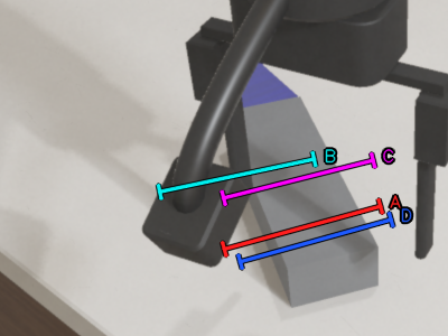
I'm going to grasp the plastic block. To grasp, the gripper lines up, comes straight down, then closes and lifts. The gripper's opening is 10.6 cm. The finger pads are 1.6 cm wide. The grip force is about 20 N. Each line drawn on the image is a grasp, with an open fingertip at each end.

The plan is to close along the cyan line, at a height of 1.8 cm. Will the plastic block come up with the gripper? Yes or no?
No
